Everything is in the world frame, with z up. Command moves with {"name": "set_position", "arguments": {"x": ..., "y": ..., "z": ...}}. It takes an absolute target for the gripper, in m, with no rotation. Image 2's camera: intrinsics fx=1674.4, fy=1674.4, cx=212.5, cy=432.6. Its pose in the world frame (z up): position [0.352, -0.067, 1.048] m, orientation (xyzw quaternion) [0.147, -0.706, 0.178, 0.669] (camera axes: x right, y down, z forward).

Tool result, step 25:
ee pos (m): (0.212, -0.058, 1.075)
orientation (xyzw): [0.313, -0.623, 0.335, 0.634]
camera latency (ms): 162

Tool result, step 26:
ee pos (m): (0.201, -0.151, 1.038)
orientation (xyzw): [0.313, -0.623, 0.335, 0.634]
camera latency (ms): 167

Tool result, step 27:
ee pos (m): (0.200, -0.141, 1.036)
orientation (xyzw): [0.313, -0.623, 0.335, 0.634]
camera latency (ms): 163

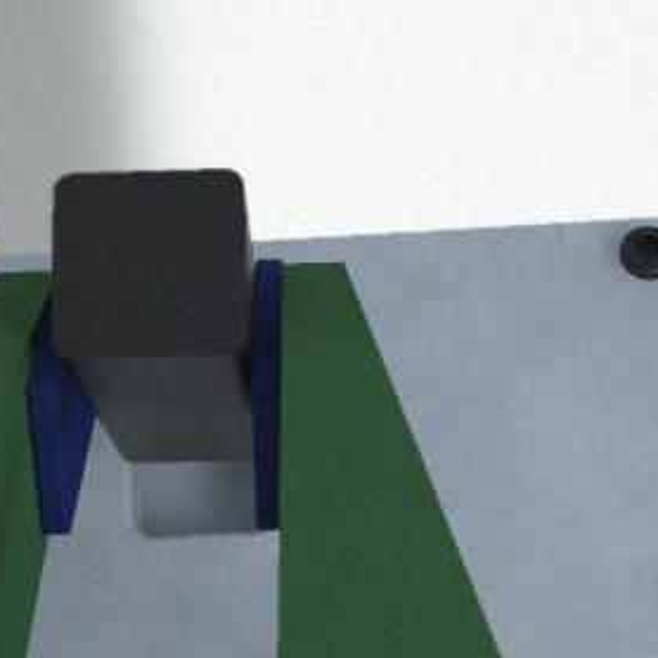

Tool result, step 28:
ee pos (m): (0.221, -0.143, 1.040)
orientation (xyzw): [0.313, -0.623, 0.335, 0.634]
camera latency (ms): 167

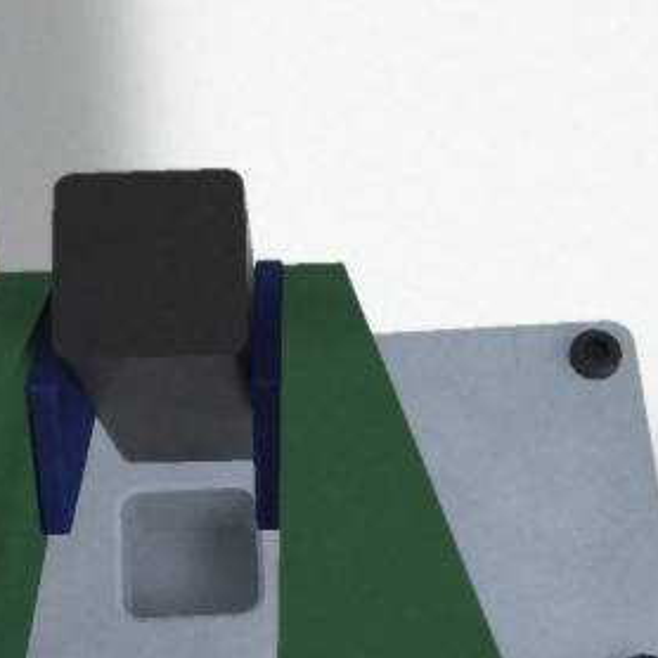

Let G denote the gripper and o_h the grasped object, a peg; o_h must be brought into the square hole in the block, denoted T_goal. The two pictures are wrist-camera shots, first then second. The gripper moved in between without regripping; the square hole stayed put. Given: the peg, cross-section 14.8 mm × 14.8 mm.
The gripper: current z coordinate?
1.040 m
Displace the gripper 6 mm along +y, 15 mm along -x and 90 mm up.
{"name": "set_position", "arguments": {"x": 0.206, "y": -0.137, "z": 1.130}}
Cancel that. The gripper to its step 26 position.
{"name": "set_position", "arguments": {"x": 0.201, "y": -0.151, "z": 1.038}}
